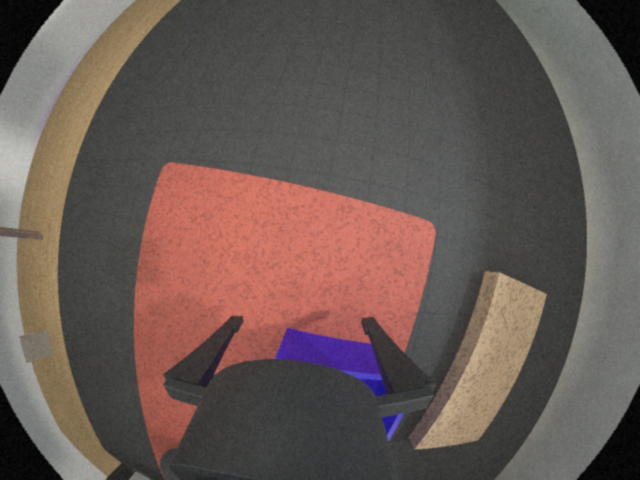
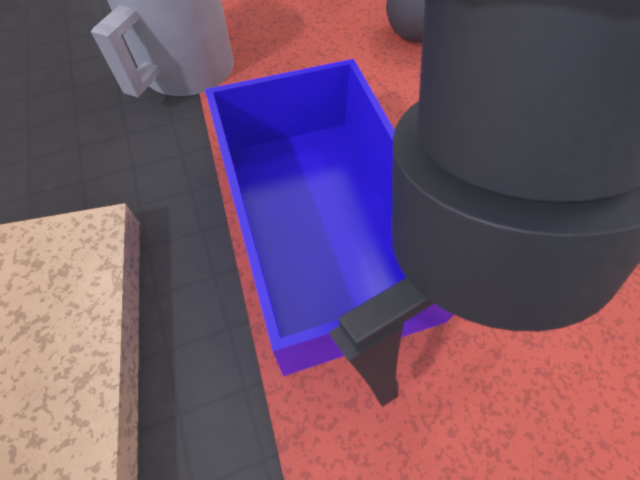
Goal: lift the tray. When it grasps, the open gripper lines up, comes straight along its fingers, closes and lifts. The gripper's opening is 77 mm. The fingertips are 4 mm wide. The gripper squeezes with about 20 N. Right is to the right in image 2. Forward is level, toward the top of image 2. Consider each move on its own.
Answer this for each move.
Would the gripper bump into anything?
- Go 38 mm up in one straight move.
No.
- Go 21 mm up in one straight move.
No.
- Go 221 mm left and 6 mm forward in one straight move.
Yes.
